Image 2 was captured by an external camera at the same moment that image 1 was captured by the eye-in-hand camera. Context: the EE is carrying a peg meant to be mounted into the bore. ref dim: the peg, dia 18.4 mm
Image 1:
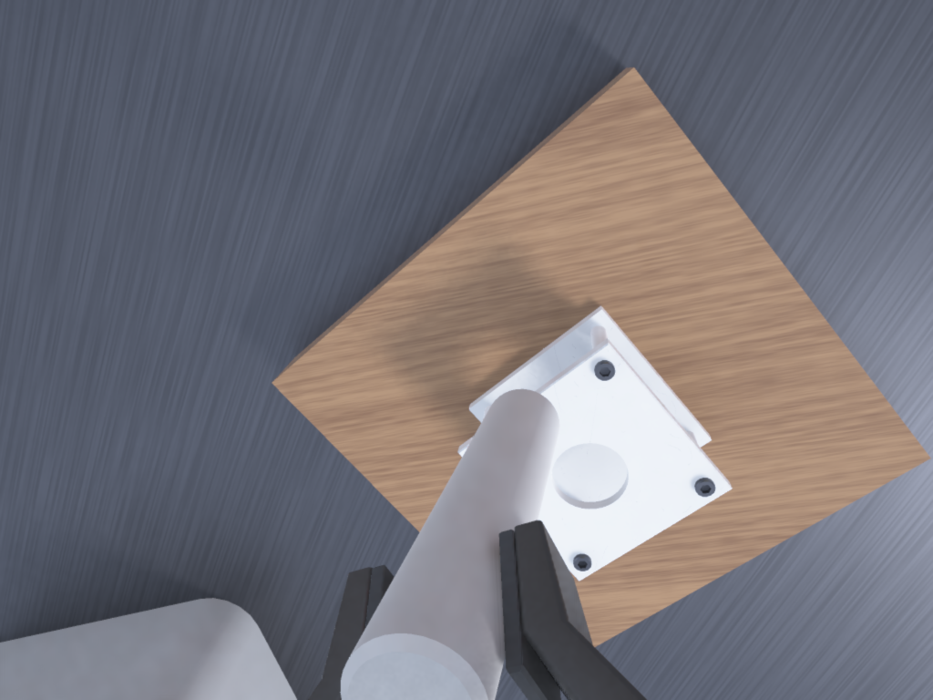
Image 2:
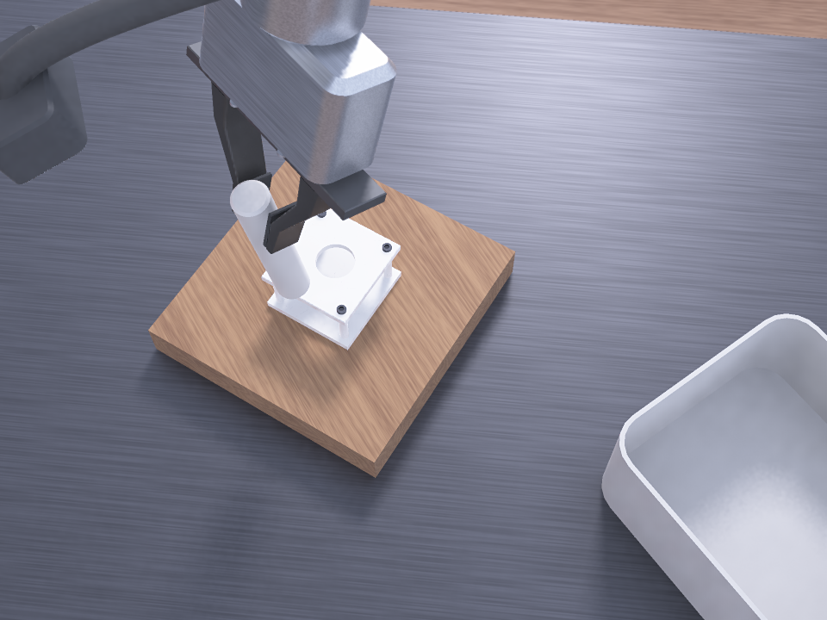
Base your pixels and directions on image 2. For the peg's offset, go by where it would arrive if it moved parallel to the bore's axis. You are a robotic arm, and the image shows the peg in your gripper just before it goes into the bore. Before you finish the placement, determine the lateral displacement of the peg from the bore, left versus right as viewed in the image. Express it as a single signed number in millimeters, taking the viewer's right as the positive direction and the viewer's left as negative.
-24.1 mm
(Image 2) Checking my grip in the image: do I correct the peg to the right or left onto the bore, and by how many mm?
Right, 24.1 mm
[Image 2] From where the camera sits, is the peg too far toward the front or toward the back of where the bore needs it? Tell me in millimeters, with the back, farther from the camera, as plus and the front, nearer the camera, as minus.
-22.3 mm
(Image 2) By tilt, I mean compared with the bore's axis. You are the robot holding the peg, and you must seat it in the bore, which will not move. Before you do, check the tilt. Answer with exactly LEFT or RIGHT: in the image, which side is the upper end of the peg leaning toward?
LEFT
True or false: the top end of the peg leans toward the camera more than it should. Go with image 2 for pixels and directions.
True
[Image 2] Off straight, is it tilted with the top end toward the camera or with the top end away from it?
Top toward
